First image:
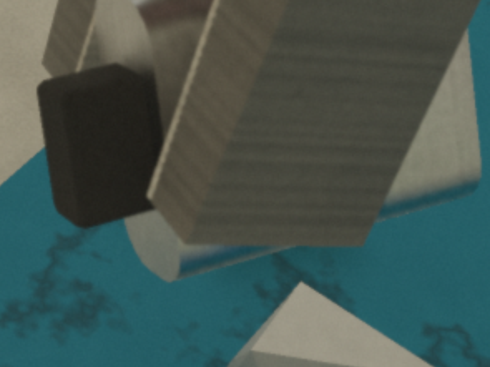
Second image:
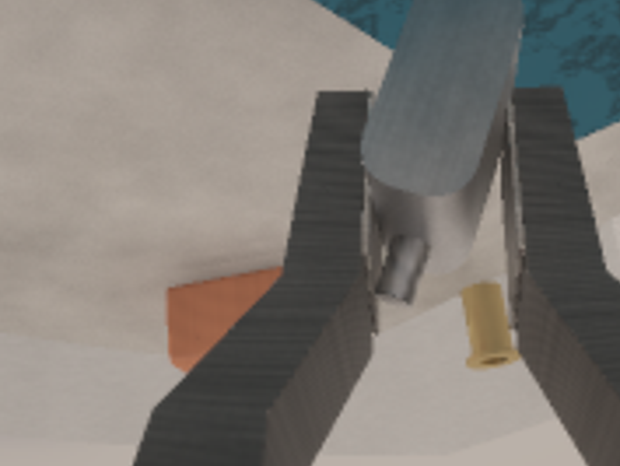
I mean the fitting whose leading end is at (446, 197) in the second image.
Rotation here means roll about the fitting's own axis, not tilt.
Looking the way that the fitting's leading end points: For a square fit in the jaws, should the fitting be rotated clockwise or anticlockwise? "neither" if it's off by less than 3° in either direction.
Anticlockwise
